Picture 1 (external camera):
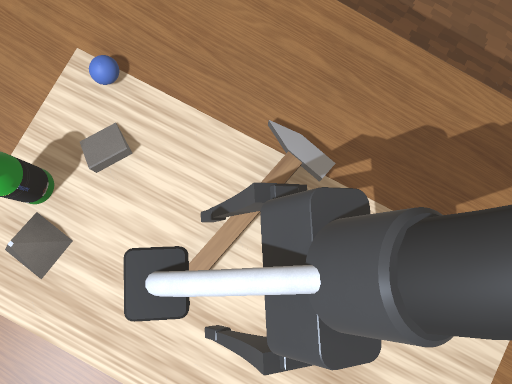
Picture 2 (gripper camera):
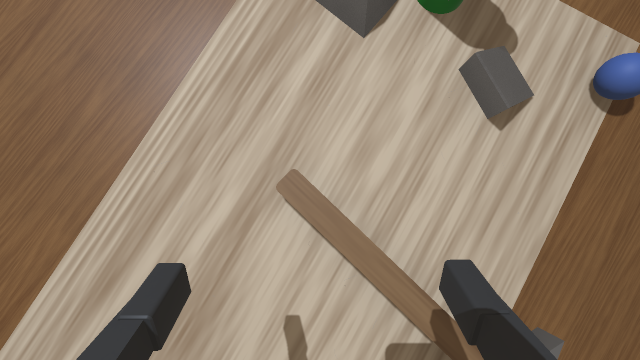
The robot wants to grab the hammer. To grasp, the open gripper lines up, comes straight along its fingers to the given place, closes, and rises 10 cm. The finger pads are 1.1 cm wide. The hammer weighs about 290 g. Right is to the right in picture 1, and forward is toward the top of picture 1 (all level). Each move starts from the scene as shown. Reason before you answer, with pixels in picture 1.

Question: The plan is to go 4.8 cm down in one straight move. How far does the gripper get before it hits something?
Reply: Path of the gripper's tip: (209, 273) to (214, 271)
Height above the table: 10.9 cm to 6.1 cm
Nothing is in the way.
Answer: All the way

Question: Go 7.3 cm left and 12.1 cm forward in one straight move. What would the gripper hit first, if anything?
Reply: Path of the gripper's tip: (209, 273) to (128, 133)
Height above the table: 10.9 cm to 10.9 cm
Nothing is in the way.
Answer: Nothing

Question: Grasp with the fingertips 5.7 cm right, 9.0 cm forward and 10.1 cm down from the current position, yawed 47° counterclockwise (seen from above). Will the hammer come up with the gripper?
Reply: Open fingertips: (241, 161) and (302, 211)
Their height above the table: 0.8 cm
Way in: clear.
The fingers overlap it by 1.2 cm from their tips.
Width at the pads: 1.9 cm
Once gripped, the pads press on it head-on.
Weight: about 290 g
Center of mass: (294, 161)
The pads can hold that.
Answer: Yes
